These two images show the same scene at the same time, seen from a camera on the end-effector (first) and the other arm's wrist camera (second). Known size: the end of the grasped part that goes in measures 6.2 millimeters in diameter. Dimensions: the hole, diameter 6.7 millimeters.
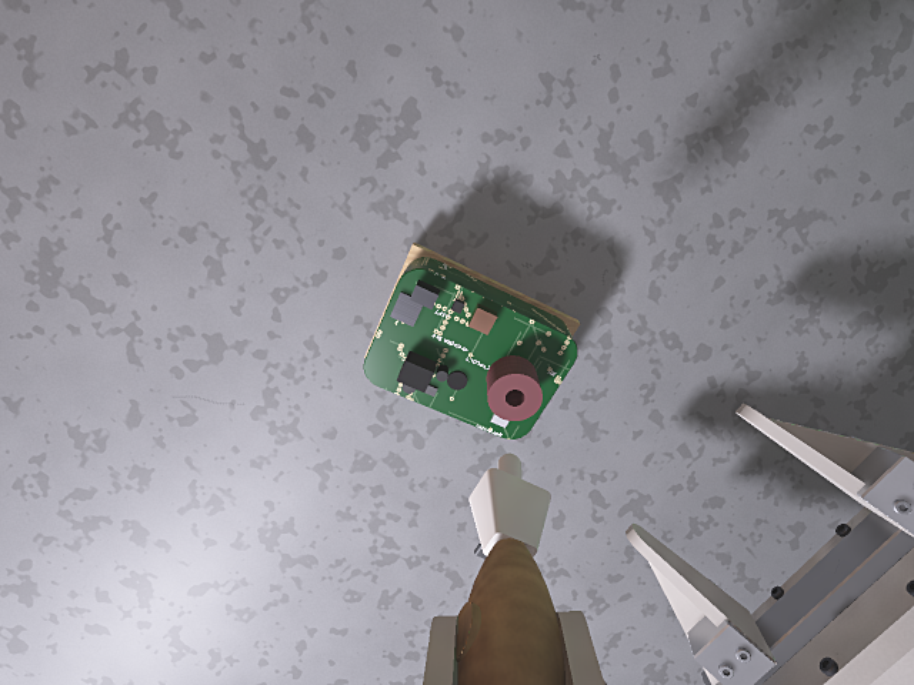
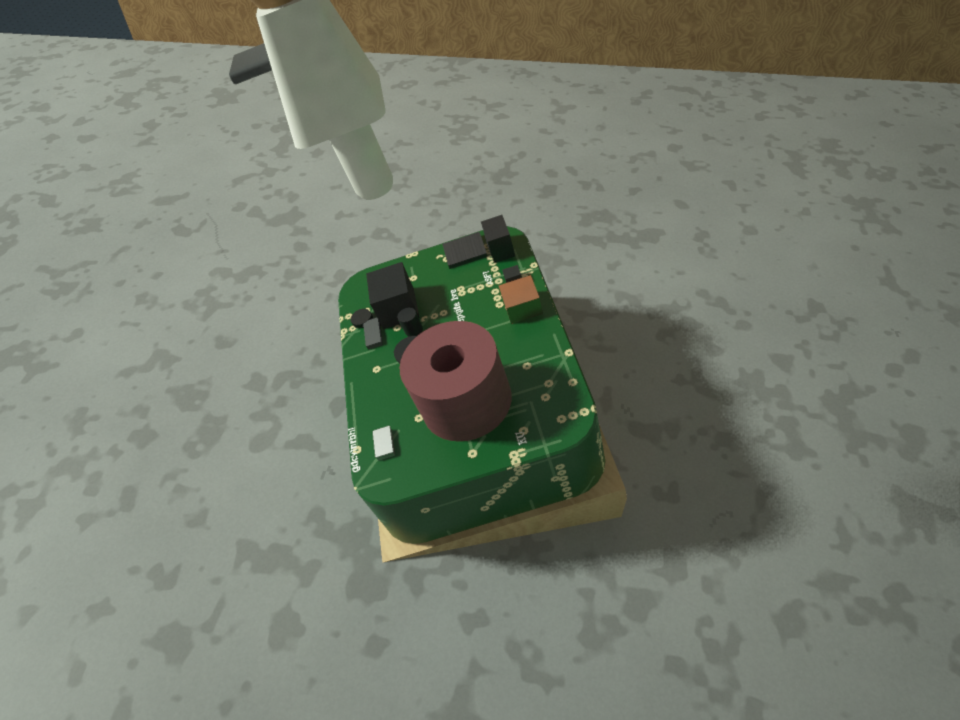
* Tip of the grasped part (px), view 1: (509, 461)
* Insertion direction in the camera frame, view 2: [0.24, 0.62, 0.75]
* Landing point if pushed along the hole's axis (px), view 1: (501, 393)

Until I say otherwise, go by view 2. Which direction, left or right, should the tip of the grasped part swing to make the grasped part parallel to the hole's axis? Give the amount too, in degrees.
1 degree left
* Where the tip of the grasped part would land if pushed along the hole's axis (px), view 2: (442, 339)
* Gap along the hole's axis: 36 mm
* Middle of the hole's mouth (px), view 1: (515, 398)
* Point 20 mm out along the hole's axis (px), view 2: (414, 283)
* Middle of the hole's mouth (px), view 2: (447, 358)

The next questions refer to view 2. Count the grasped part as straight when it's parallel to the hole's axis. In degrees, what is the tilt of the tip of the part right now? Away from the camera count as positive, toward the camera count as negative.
-4°

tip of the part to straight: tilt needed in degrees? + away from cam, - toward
+4°
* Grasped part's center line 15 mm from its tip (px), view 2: (333, 96)
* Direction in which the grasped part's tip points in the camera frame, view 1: [0.09, -0.40, 0.91]
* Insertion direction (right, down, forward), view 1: [0.02, -0.39, 0.92]
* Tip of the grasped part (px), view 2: (376, 189)
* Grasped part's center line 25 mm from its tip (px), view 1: (509, 538)

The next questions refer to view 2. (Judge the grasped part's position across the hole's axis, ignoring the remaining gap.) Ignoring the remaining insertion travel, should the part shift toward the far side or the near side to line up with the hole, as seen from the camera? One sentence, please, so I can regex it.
It should shift toward the near side.

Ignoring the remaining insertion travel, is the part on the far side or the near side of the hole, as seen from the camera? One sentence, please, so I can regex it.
It is on the far side.
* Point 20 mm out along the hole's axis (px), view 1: (520, 432)

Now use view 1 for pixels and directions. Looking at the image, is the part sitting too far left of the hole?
Yes
